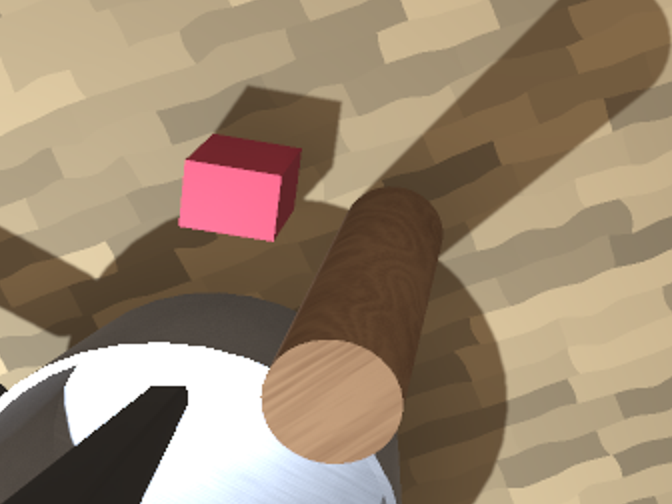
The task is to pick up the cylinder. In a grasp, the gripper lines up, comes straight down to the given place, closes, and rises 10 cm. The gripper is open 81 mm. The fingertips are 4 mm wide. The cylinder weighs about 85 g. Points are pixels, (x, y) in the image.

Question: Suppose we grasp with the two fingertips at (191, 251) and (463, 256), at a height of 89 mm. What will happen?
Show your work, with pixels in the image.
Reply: Way in: clear.
Between the pads: nothing. They close 13 mm to the side of it.
Answer: The fingers miss it, and close on air.
